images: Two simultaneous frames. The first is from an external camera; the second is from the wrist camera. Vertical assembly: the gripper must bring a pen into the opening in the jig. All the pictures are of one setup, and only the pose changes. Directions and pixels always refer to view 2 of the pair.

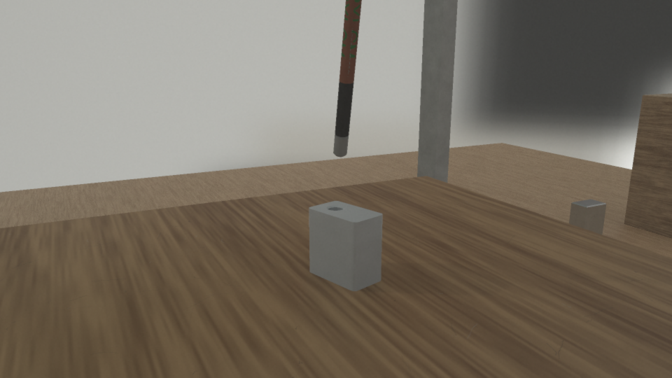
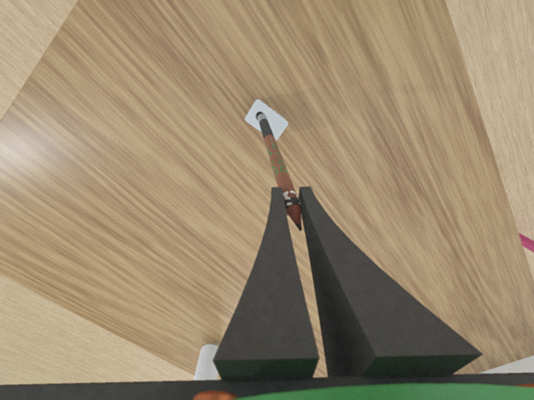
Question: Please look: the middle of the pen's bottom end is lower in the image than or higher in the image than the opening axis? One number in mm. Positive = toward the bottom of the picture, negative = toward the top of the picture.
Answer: -1

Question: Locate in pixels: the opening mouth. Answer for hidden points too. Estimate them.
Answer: (260, 116)

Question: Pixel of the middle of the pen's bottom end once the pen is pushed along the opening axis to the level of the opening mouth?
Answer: (262, 114)

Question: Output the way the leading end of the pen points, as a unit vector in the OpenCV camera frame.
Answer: [-0.14, -0.65, 0.74]

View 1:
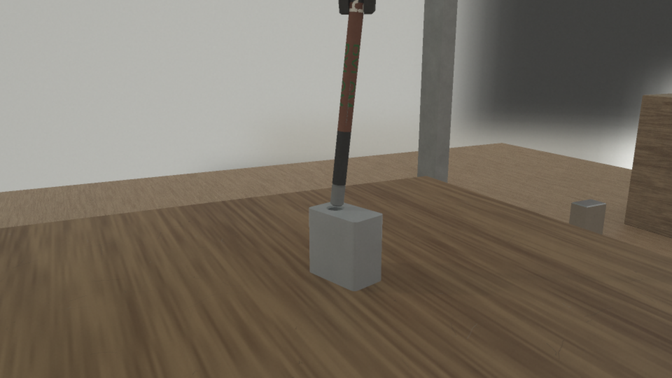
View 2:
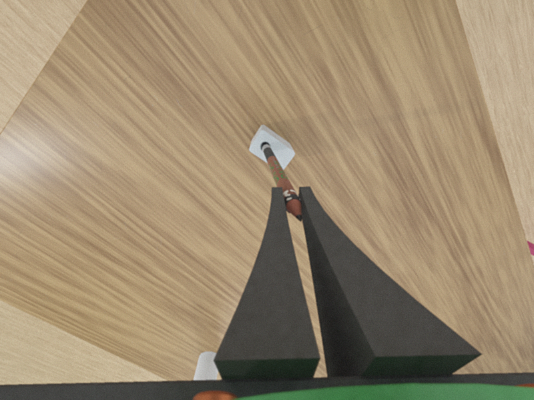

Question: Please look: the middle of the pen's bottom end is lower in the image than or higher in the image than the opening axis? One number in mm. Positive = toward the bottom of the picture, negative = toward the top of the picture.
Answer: 1

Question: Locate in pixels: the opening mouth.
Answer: (265, 146)

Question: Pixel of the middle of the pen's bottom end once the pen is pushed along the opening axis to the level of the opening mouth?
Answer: (266, 147)

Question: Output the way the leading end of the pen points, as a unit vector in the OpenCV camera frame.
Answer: [-0.11, -0.44, 0.89]

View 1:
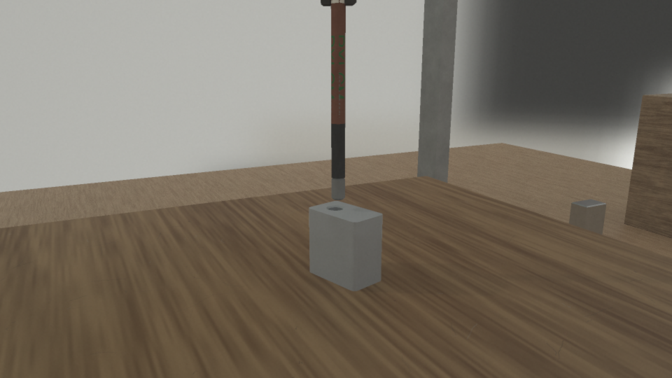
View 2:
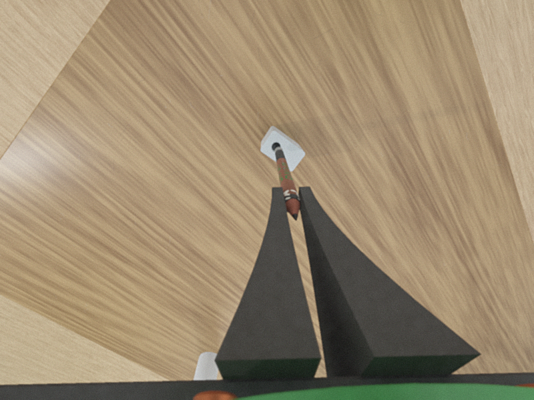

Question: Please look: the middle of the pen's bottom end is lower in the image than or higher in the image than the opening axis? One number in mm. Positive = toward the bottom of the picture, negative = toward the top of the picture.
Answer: 2

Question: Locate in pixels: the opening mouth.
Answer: (276, 147)

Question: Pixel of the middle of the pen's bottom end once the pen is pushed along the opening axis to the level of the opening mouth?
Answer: (278, 149)

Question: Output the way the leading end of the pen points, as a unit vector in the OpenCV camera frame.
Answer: [0.00, -0.42, 0.91]

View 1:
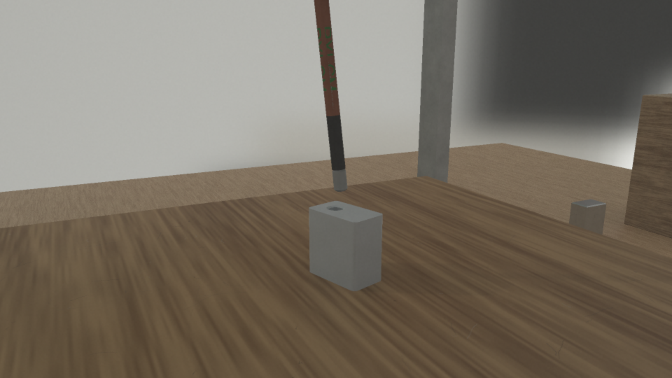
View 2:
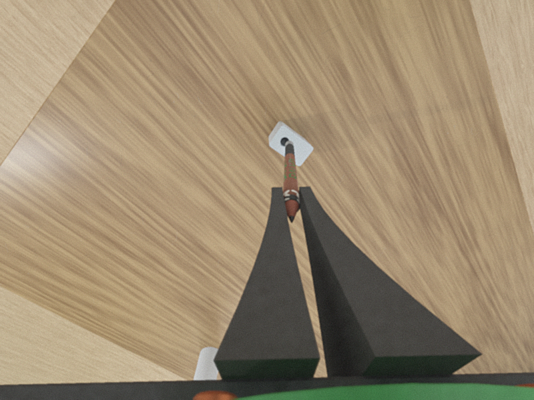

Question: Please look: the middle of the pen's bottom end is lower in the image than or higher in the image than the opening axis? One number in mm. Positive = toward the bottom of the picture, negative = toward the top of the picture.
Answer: 0

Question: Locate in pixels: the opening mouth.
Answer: (284, 141)

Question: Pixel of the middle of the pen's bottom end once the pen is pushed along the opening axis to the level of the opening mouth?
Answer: (288, 142)

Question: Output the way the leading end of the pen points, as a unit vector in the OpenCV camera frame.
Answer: [0.09, -0.47, 0.88]

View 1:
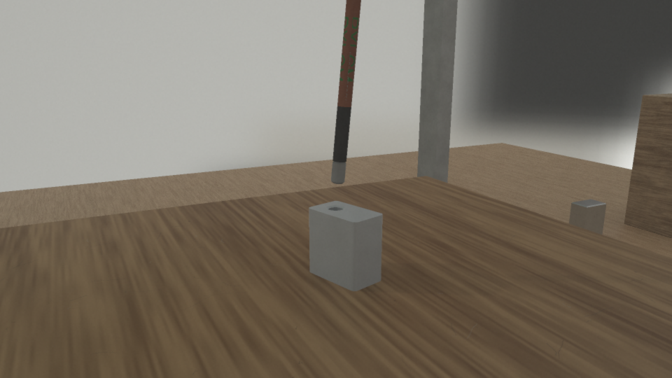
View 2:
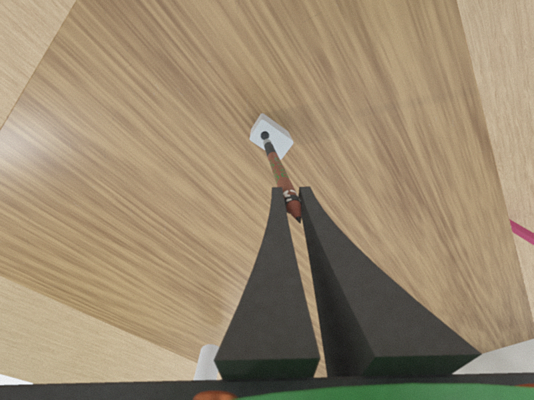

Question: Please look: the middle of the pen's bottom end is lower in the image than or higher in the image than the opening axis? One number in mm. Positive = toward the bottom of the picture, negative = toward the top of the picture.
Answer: 2

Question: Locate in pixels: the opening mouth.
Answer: (264, 135)

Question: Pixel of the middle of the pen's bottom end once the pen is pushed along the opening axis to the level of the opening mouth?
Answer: (266, 138)

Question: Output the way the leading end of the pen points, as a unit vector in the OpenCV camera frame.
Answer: [-0.10, -0.48, 0.87]

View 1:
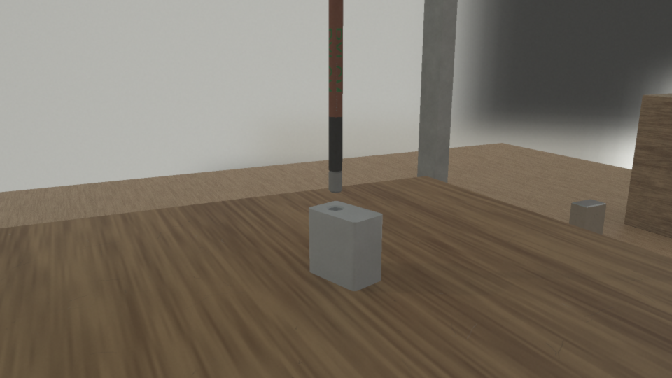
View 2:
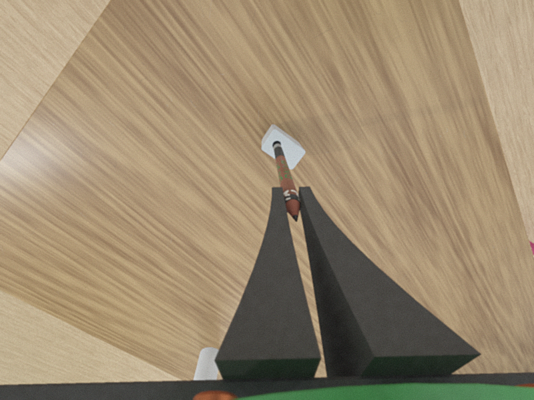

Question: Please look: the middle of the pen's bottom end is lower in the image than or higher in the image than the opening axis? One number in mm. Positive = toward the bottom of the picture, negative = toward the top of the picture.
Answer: 0

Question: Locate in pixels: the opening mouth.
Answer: (276, 145)

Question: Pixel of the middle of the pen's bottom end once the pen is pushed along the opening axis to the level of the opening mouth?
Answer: (276, 145)

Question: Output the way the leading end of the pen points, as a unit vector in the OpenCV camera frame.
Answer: [-0.01, -0.45, 0.89]
